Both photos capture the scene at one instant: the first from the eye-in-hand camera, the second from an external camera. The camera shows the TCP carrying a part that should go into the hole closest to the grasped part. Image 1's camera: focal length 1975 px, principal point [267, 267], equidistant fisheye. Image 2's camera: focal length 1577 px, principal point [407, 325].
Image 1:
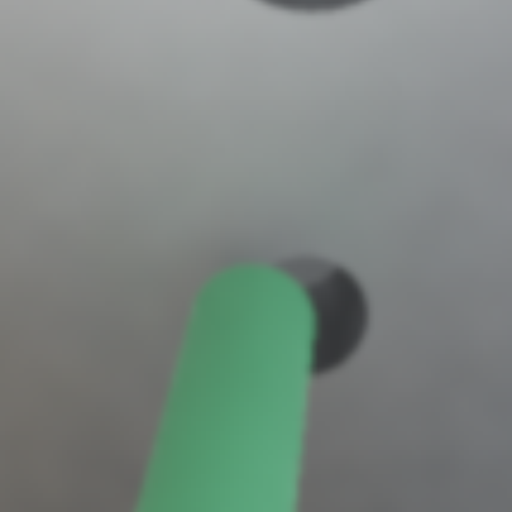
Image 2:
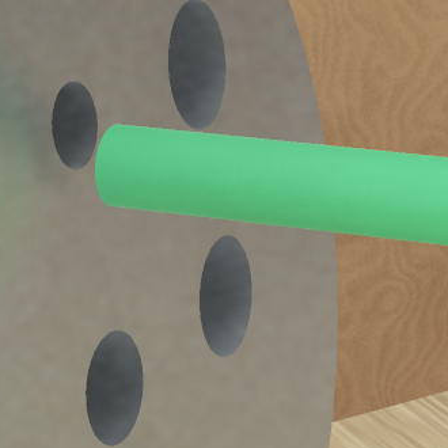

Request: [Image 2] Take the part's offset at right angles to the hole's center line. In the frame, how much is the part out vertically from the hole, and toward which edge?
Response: 6.9 mm, toward the bottom edge
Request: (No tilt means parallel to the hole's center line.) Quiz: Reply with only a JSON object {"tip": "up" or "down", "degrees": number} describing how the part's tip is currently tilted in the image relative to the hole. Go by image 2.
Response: {"tip": "up", "degrees": 5}
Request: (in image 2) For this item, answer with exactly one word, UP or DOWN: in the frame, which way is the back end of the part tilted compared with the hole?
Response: DOWN
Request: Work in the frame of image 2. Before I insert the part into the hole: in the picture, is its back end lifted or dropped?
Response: Dropped
